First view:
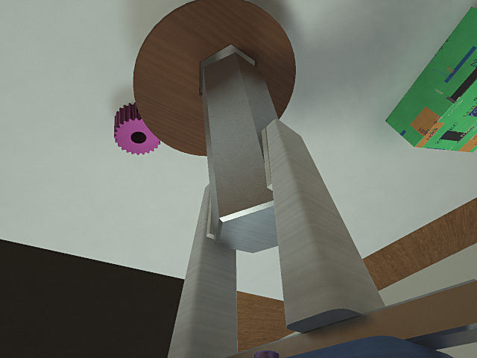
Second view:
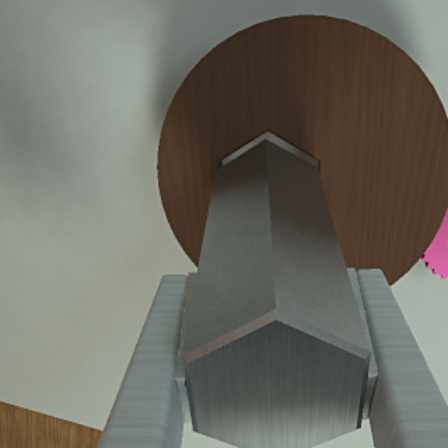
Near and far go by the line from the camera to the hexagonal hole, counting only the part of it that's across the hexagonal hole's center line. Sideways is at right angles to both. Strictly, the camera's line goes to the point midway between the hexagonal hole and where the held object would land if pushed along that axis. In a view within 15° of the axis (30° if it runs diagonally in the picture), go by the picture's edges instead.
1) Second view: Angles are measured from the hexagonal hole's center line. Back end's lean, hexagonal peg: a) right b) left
a
